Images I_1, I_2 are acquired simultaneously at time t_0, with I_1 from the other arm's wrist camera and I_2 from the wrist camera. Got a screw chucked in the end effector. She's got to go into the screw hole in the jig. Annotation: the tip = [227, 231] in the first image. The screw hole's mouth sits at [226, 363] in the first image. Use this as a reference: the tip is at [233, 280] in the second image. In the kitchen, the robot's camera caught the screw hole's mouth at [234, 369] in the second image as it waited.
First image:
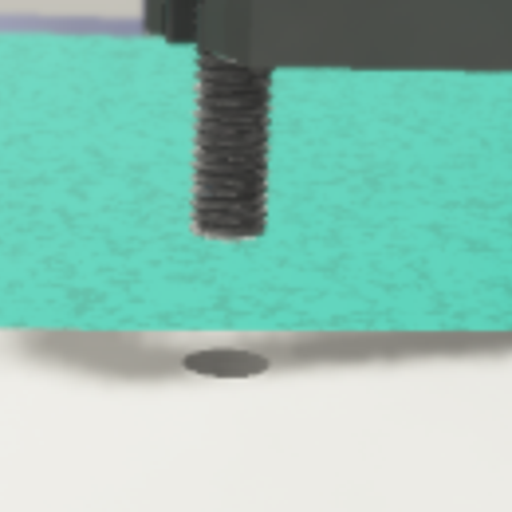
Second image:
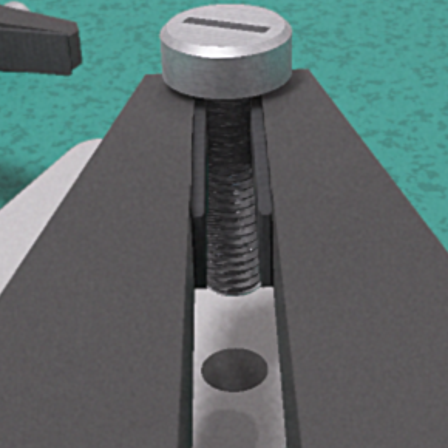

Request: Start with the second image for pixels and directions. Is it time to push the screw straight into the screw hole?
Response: Yes. It's lined up and straight, so guide it straight in.
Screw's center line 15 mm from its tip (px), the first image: [233, 82]
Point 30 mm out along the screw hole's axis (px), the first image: [238, 71]
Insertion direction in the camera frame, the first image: [0.00, 0.94, 0.35]
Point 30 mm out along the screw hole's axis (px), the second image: [227, 170]
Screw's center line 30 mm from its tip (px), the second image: [226, 64]
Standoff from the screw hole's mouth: 13.9 mm
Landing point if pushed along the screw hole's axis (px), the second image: [236, 368]
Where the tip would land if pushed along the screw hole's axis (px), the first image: [222, 362]
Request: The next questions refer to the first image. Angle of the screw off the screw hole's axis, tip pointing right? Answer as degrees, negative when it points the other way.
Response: 0
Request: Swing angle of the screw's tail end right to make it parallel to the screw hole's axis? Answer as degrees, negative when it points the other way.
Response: 0
